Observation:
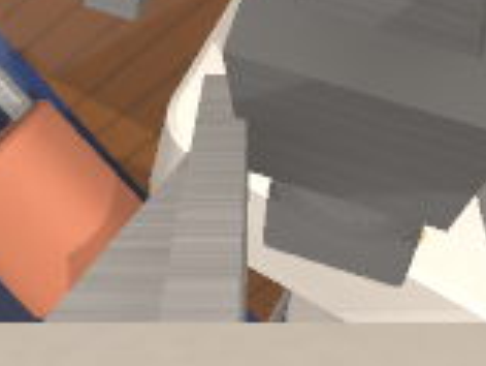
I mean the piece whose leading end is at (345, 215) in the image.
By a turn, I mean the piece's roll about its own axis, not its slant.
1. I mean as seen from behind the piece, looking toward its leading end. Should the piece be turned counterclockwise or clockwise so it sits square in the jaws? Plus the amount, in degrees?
Counterclockwise, 16.9°
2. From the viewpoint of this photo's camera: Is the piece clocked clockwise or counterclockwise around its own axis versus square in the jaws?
Clockwise
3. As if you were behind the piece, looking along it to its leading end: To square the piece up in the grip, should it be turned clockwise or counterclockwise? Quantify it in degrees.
Counterclockwise, 16.9°
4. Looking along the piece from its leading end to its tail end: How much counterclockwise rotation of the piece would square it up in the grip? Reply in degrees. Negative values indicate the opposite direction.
-16.9
